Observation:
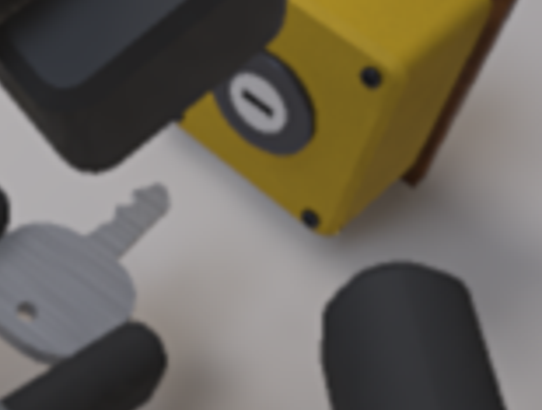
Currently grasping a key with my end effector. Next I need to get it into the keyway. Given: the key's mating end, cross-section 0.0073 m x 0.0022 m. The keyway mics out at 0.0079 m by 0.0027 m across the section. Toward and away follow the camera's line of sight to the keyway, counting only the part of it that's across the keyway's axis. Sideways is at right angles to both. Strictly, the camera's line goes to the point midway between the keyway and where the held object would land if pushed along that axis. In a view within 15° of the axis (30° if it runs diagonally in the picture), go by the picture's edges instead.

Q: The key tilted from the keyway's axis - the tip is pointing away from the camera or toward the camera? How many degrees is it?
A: Away, 11°

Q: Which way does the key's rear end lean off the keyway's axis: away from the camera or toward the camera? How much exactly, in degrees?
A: Toward, 11°

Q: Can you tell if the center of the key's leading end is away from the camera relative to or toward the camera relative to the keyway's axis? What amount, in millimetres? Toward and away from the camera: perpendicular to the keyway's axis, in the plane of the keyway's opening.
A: Toward, 3.1 mm

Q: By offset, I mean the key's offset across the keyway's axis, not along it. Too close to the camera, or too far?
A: Too close.

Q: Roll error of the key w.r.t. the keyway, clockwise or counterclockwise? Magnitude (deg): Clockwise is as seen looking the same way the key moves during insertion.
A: Hard to tell from this view: probably between 25° clockwise and 11° counterclockwise. I'd look again from closer, or from another side.
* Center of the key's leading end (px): [161, 189]
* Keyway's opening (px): [257, 103]
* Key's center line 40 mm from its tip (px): [33, 309]
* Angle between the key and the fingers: 11°
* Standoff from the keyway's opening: 32.1 mm
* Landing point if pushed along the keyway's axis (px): [269, 102]
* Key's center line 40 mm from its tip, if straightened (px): [6, 313]
